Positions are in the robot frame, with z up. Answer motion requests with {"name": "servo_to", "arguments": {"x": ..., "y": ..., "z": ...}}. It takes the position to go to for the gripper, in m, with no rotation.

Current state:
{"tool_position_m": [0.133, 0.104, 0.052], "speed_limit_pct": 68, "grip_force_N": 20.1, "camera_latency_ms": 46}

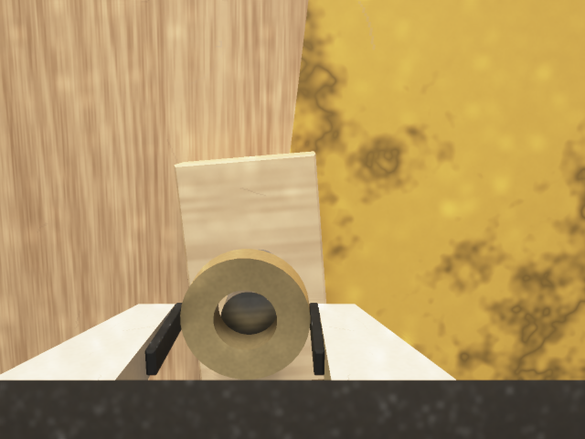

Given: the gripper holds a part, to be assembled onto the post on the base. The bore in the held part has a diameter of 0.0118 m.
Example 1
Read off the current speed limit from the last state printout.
68%
